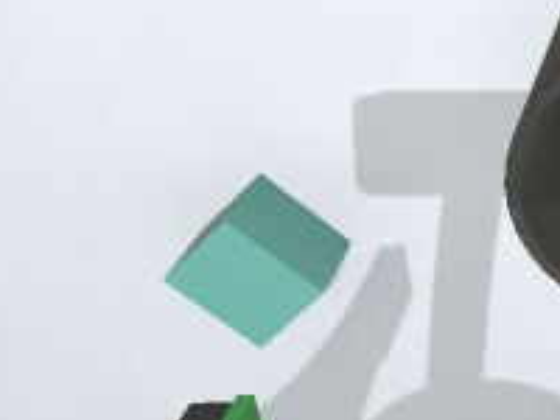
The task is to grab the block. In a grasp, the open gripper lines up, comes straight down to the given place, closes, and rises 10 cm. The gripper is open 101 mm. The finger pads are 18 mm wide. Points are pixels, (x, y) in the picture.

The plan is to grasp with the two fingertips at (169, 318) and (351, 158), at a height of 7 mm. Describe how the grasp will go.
It's held firmly, and lifts cleanly.
